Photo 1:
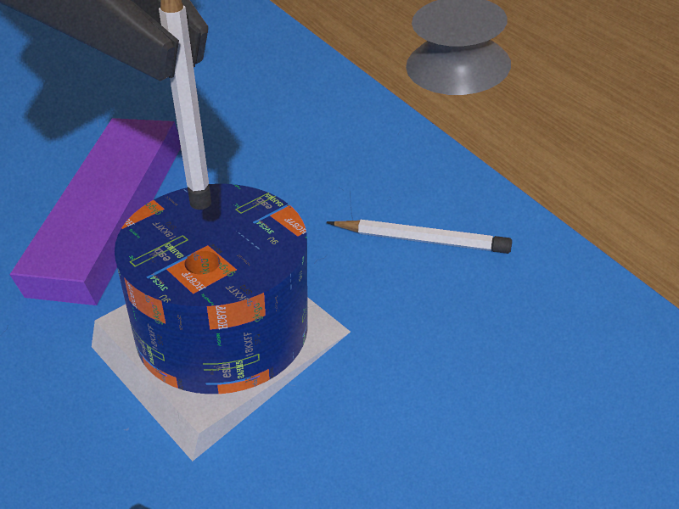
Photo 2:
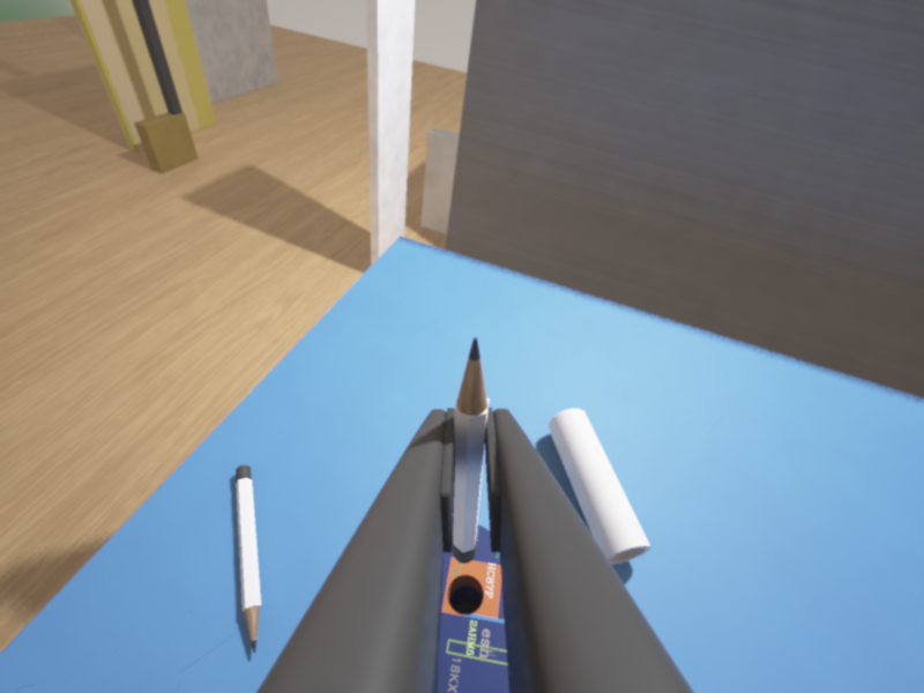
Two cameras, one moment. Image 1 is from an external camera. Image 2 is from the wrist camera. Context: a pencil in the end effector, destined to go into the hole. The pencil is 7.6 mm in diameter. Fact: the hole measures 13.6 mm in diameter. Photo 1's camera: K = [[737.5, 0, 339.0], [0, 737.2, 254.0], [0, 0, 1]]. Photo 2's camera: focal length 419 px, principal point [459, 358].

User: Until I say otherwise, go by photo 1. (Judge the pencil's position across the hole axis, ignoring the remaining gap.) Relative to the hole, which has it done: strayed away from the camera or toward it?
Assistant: toward
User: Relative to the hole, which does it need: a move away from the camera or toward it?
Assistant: away
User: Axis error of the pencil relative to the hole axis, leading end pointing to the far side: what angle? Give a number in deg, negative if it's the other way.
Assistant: 2
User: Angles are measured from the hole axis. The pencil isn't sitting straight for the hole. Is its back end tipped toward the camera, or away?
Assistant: Toward
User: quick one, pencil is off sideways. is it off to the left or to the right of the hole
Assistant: to the right
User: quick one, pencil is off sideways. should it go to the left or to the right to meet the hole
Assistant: to the left
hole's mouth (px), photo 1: [202, 262]
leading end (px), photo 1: [201, 204]
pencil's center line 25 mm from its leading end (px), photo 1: [192, 147]
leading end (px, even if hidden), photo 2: [464, 552]
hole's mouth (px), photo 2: [465, 594]
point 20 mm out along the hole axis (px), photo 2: [464, 575]
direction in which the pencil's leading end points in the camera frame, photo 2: [-0.01, 0.73, 0.68]
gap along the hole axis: 30 mm
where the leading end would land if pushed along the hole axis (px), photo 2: [465, 583]
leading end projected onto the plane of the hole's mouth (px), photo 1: [208, 266]
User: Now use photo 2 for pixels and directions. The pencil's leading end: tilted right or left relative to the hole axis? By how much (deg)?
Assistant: left, 2°
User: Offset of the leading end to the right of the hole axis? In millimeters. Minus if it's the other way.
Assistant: 0
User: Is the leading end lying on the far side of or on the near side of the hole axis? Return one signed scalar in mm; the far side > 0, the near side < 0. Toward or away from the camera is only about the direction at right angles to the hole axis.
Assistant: 4
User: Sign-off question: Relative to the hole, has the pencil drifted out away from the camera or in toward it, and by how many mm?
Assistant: Out away from the camera, 4 mm
